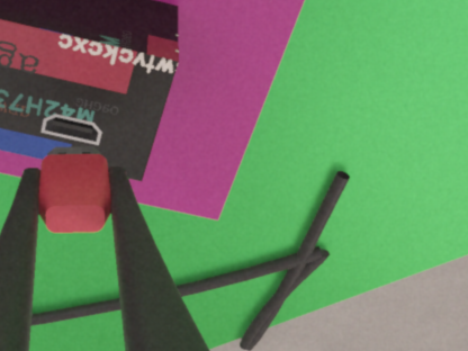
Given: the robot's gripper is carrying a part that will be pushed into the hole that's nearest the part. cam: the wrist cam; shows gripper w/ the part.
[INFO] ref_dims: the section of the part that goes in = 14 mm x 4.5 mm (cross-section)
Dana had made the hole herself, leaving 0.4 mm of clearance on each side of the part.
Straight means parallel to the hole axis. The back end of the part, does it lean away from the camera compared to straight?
No

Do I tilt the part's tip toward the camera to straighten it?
Yes.

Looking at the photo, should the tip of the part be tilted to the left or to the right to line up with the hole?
To the right.

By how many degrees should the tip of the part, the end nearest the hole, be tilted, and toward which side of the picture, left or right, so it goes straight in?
5° to the right

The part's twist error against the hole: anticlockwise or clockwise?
The twist error is anticlockwise.

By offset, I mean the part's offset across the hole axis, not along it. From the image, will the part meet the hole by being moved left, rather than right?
Yes

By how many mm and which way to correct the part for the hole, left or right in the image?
1.9 mm left

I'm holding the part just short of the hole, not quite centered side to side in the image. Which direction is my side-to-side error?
Rightward.
